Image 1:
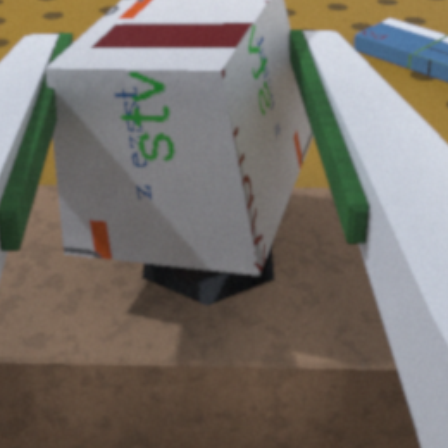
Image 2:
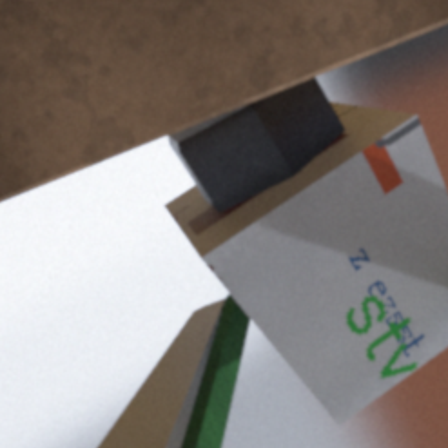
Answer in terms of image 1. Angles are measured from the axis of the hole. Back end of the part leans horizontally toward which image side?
Left

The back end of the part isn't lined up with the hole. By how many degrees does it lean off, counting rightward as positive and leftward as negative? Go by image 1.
-8°

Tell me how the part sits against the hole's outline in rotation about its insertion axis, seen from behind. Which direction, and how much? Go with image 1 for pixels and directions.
Clockwise, 17 degrees
